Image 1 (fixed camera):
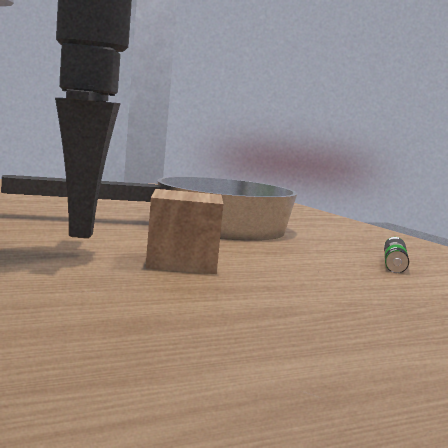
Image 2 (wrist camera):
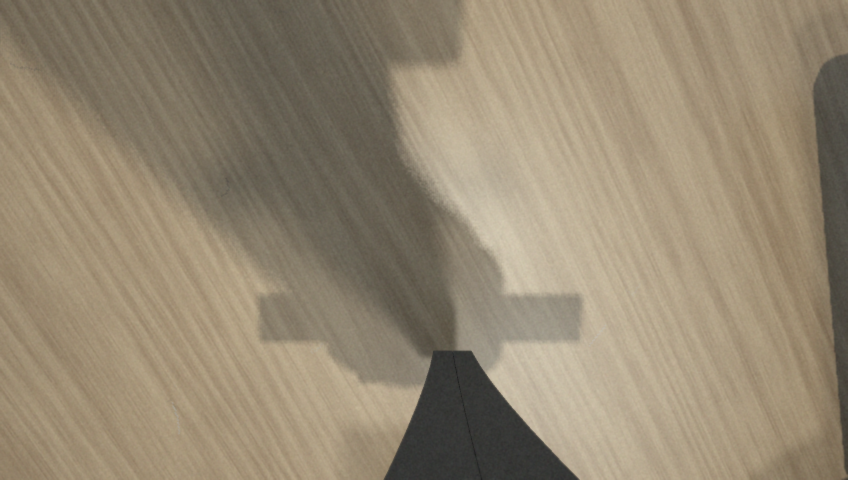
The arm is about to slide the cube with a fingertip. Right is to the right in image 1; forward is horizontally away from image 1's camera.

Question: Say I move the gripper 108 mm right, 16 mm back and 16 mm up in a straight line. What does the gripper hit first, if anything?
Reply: The cube
